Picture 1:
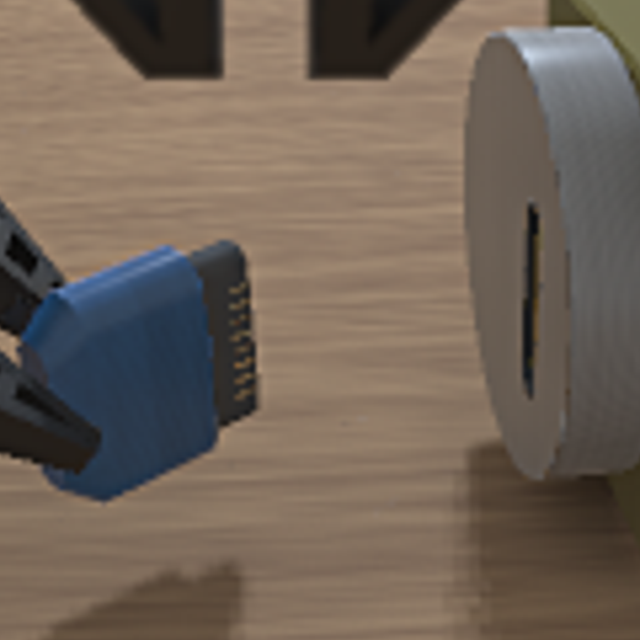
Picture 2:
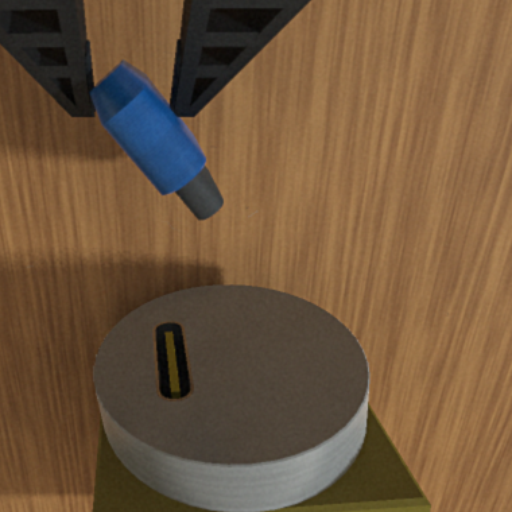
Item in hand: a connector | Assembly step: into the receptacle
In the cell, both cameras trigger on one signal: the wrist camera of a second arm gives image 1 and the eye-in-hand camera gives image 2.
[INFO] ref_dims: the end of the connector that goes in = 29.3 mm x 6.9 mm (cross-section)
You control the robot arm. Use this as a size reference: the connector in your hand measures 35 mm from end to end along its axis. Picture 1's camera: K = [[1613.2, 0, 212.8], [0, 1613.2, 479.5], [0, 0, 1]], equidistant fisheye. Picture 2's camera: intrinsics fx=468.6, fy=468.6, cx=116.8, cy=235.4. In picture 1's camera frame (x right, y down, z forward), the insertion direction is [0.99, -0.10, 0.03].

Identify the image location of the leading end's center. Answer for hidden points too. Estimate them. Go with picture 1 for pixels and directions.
(241, 327)

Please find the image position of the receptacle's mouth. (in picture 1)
(531, 300)

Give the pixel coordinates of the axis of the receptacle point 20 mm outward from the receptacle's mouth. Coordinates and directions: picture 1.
(393, 312)

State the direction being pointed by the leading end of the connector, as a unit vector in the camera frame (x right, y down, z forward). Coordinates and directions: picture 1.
[0.81, -0.40, 0.44]

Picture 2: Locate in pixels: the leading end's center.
(204, 193)

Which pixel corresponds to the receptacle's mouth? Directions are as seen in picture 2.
(171, 356)

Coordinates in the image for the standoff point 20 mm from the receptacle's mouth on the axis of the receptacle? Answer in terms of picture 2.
(162, 291)

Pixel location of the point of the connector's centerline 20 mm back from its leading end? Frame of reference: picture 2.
(151, 128)

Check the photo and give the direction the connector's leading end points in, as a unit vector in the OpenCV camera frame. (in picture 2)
[0.65, 0.71, 0.28]

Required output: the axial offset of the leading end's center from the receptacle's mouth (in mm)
41

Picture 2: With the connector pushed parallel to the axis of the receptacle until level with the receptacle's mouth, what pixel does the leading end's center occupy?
(216, 333)

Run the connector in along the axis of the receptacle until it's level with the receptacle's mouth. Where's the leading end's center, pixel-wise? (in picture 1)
(508, 303)

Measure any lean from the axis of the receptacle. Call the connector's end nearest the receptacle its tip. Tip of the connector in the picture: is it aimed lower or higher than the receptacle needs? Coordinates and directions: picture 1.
higher

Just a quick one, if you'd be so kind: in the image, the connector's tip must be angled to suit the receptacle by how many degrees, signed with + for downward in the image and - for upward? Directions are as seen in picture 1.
+16°

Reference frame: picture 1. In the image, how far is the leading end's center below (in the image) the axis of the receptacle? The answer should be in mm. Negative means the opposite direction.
0

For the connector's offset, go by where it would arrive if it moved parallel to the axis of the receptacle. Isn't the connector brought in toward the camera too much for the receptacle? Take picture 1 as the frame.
No

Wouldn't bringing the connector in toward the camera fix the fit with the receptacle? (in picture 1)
Yes

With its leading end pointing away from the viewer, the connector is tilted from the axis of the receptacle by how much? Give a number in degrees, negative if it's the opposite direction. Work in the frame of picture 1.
27

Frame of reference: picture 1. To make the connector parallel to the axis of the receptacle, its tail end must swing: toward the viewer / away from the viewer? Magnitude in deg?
27° away

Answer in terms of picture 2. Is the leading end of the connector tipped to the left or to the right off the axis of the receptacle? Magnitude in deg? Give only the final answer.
32° right

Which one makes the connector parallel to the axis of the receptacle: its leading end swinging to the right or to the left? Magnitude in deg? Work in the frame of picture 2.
32° left
